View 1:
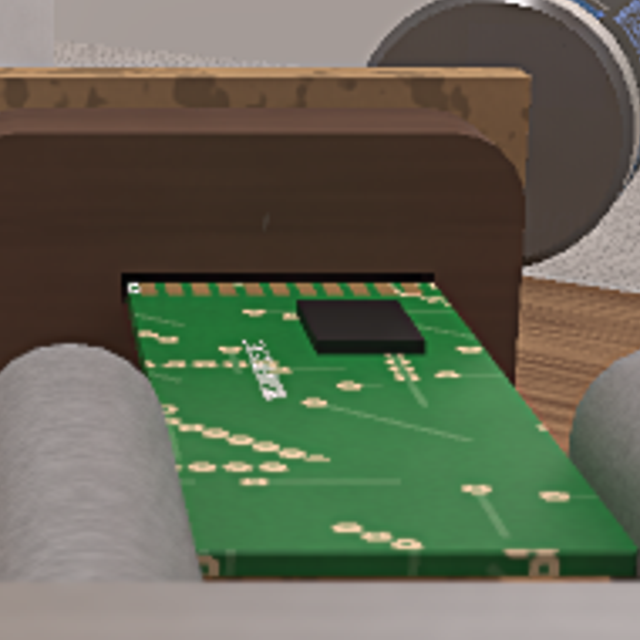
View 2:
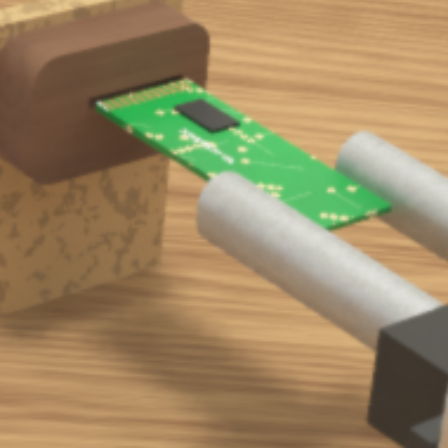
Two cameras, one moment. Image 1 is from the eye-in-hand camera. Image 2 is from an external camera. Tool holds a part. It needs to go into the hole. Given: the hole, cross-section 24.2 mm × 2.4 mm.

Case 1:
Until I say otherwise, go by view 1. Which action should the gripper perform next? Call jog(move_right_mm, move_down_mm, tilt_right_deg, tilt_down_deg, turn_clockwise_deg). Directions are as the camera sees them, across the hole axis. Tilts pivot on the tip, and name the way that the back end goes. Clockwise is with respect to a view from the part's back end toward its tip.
jog(0.0, 0.1, 0, 0, 0)
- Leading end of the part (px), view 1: (279, 292)
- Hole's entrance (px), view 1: (277, 288)
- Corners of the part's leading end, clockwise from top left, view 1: (127, 282), (432, 282), (431, 302), (126, 303)
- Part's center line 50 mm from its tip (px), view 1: (377, 491)
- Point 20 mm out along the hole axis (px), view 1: (308, 353)
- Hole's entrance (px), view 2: (135, 91)
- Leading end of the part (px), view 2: (141, 94)
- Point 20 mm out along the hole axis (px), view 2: (198, 130)
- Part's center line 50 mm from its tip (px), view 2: (304, 196)
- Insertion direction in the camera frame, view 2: [-0.70, -0.47, 0.55]
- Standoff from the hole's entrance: 2 mm
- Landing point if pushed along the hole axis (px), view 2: (136, 91)
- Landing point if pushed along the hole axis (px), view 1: (277, 287)

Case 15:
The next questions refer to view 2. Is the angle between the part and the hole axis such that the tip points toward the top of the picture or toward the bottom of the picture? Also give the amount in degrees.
0°
